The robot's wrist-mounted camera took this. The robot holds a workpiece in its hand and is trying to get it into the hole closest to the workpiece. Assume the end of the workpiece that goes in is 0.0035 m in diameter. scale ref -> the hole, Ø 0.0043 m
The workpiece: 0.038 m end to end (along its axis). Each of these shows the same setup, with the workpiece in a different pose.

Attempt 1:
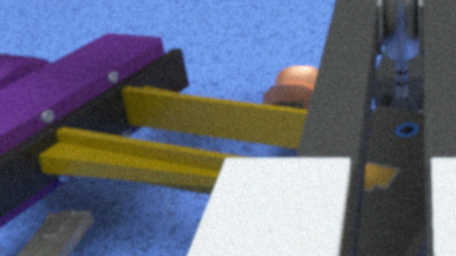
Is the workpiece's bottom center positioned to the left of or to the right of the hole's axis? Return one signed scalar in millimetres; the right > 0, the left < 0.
-0.1
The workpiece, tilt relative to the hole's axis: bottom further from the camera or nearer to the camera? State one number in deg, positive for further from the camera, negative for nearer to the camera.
+1
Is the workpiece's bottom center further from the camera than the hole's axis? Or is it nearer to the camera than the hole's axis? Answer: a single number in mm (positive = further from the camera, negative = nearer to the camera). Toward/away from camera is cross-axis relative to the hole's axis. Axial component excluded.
+1.3

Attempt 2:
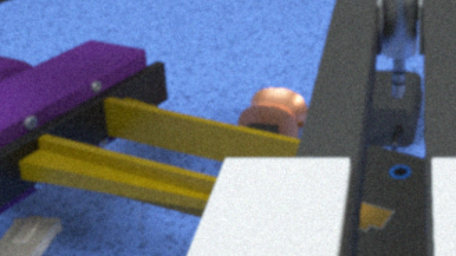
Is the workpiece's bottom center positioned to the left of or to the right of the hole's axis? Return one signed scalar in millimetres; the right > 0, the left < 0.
+0.1
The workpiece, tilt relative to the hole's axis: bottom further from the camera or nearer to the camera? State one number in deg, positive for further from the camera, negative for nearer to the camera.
+1
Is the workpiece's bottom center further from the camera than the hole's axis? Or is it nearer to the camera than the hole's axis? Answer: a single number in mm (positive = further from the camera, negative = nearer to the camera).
-3.9

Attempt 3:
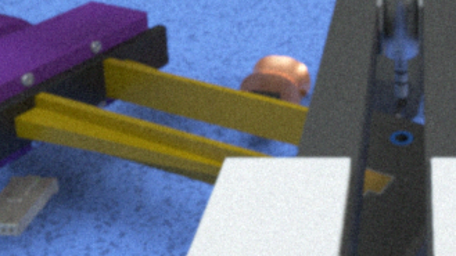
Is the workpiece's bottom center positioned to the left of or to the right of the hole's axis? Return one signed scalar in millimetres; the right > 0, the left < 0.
0.0
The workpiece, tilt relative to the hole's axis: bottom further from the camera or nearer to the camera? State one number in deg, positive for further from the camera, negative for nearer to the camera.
0
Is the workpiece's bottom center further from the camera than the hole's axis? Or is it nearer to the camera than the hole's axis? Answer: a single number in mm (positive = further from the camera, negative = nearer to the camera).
+0.2

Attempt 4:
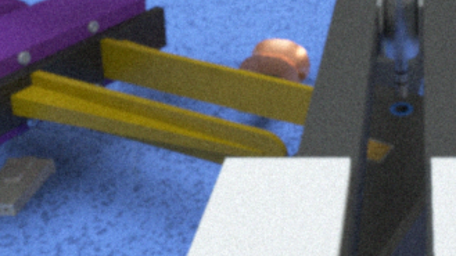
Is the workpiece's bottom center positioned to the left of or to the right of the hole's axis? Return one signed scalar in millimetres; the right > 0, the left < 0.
0.0
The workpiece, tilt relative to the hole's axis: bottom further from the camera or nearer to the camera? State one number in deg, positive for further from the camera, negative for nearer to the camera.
0
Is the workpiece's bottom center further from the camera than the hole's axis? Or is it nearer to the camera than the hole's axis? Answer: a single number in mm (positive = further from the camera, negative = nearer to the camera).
0.0

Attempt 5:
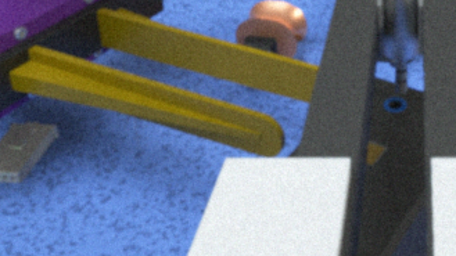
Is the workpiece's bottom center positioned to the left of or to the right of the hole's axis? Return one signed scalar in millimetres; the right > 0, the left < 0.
+1.9
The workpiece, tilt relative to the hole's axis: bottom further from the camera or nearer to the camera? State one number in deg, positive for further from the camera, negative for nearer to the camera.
0
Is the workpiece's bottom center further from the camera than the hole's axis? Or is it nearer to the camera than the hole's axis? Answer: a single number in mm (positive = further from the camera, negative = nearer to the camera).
+1.6

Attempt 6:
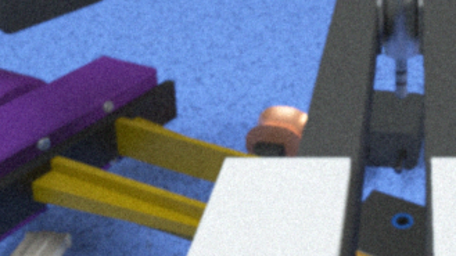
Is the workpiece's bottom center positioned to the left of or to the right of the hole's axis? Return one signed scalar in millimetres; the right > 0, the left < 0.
-0.1
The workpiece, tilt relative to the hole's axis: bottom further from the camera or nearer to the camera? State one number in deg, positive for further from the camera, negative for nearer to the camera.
0
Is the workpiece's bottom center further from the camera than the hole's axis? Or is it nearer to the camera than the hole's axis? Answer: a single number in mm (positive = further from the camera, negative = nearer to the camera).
-2.8

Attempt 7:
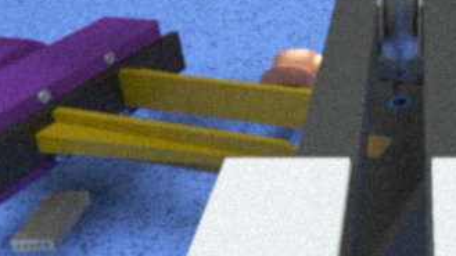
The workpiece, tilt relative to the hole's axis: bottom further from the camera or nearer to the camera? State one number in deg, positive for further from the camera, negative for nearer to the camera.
+3
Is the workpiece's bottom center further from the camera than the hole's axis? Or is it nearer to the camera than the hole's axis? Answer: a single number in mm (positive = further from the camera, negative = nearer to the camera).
-1.0

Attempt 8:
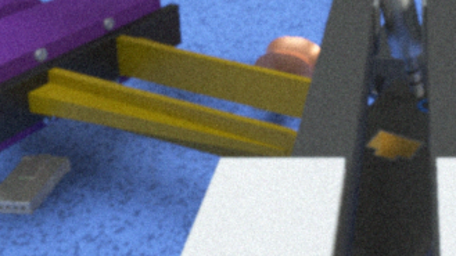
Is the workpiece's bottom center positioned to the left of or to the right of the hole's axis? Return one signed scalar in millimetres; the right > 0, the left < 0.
-3.0
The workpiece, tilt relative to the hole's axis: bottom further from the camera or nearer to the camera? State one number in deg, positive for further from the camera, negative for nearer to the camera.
-4
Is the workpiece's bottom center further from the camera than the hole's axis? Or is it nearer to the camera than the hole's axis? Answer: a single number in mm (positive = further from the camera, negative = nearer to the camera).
0.0
